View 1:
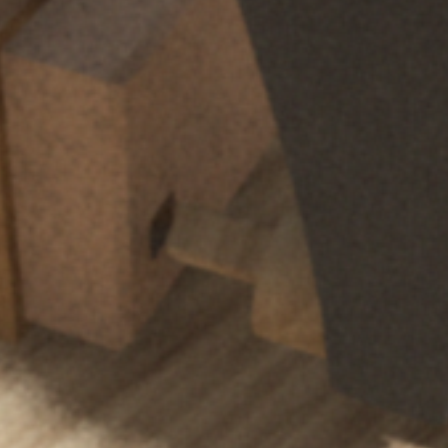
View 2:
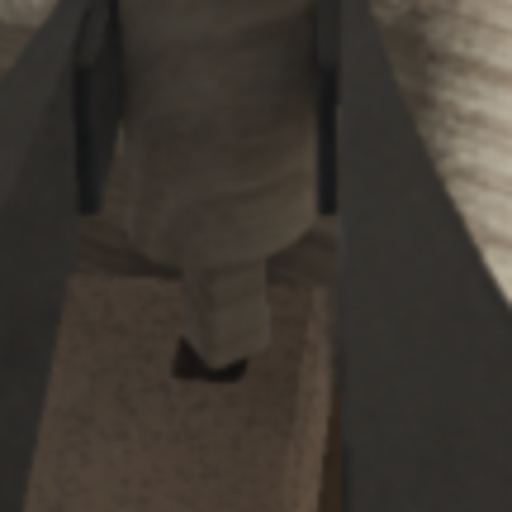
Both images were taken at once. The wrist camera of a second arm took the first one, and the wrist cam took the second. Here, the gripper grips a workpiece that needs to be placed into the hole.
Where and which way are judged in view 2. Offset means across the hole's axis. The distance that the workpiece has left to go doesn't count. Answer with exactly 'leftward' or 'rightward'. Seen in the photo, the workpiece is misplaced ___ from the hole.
rightward

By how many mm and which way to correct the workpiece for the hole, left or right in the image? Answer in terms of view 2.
1.4 mm left

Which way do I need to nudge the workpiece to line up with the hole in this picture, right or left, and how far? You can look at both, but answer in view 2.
Left, 1.4 mm

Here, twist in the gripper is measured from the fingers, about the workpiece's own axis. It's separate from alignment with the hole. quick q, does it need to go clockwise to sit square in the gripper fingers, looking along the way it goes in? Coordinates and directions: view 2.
yes

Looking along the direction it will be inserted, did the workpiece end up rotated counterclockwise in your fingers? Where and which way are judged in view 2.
Yes

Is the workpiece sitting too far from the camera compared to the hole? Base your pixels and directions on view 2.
No

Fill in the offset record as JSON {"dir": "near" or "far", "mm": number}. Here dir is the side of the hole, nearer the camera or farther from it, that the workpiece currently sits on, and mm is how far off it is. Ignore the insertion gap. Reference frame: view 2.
{"dir": "near", "mm": 2.0}

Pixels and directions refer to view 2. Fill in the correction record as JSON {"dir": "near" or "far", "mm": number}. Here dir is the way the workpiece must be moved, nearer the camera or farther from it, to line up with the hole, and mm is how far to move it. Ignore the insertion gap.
{"dir": "far", "mm": 2.0}
